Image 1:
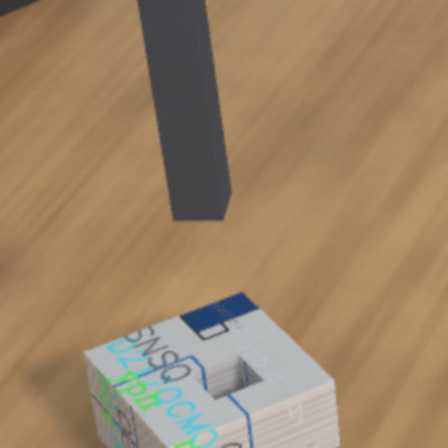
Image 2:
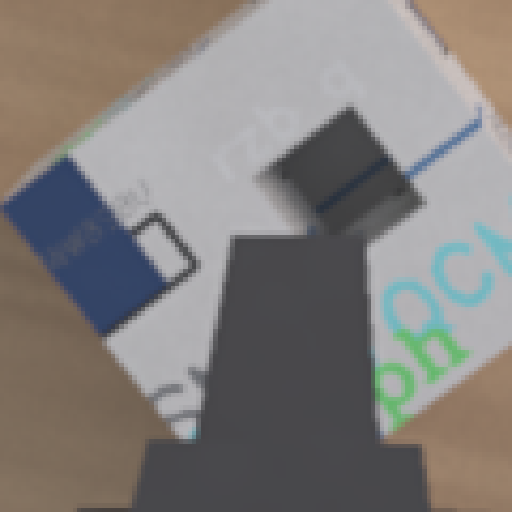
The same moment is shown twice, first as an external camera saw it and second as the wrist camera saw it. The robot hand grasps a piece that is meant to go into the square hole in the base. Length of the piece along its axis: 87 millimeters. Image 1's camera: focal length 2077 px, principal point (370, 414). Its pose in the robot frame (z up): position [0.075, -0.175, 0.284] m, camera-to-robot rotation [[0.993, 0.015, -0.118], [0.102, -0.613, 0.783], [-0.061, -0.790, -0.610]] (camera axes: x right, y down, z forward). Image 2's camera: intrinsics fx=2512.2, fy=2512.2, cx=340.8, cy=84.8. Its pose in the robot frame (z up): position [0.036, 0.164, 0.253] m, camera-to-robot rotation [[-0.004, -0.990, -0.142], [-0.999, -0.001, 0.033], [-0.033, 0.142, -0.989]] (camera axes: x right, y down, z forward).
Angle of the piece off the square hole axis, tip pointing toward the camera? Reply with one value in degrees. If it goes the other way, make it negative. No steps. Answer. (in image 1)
-2

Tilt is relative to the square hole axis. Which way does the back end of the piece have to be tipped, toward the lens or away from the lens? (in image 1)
Away from the lens

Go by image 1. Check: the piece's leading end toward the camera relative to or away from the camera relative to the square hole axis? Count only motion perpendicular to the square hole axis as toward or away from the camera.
Away

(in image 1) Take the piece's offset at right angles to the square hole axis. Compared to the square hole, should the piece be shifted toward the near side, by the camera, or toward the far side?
Toward the near side, 1.9 mm.
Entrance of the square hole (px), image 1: (226, 376)
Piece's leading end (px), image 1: (202, 206)
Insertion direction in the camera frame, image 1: [0.06, 0.79, 0.61]
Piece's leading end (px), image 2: (298, 300)
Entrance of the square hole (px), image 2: (339, 190)
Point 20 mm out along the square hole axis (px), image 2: (331, 234)
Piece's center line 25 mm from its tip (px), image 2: (293, 388)
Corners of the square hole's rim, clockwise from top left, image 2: (250, 178), (351, 103), (427, 203), (327, 277)
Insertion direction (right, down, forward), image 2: [0.03, -0.14, 0.99]
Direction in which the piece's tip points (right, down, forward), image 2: [0.00, -0.15, 0.99]
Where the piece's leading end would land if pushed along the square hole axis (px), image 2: (320, 199)
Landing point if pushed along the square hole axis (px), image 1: (224, 371)

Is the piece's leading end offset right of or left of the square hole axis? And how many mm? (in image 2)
1.7 mm left

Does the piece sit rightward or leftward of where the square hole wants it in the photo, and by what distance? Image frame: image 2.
Leftward, 1.7 mm
